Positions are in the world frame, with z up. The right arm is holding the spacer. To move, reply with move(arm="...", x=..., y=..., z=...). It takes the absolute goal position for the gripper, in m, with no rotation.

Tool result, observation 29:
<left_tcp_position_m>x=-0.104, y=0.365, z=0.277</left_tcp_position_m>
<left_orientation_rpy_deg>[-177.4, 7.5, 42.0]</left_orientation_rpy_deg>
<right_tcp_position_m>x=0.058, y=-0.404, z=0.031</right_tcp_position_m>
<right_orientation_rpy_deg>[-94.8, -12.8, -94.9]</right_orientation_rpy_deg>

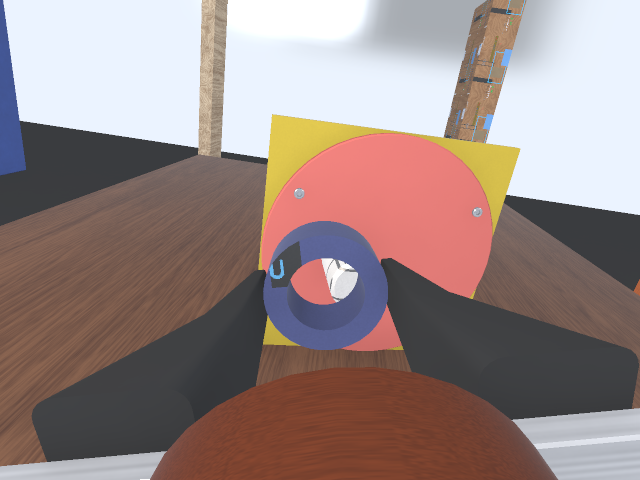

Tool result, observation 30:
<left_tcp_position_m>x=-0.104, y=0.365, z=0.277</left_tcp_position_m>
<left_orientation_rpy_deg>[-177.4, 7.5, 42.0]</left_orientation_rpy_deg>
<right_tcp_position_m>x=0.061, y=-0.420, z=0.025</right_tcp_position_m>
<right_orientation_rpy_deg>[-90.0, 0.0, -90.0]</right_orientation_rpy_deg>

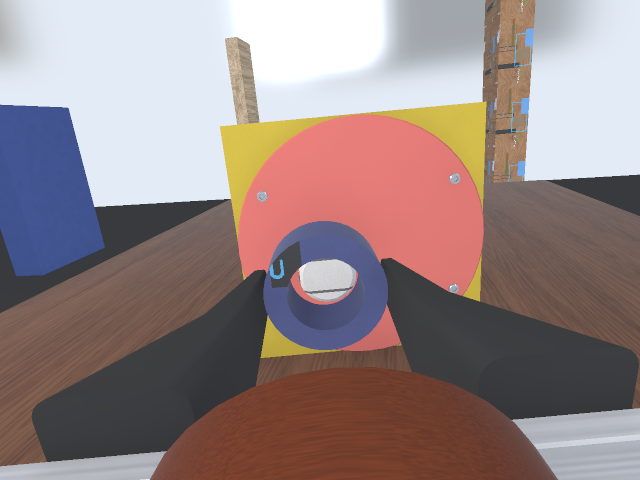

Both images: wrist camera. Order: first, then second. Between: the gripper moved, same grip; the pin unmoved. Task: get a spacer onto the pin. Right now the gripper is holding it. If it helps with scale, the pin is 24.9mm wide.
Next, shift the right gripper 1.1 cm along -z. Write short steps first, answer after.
Now at x=0.061, y=-0.420, z=0.025
Move by x=0.000, y=0.000, z=-0.011
x: 0.061 + 0.000 = 0.061
y: -0.420 + 0.000 = -0.420
z: 0.025 - 0.011 = 0.014
So: move(arm="right", x=0.061, y=-0.420, z=0.014)

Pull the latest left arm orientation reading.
[-177.4, 7.5, 42.0]

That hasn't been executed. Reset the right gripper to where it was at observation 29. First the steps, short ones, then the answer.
Now at x=0.061, y=-0.420, z=0.025
Move by x=-0.003, y=0.016, z=0.006
x: 0.061 - 0.003 = 0.058
y: -0.420 + 0.016 = -0.404
z: 0.025 + 0.006 = 0.031
So: move(arm="right", x=0.058, y=-0.404, z=0.031)
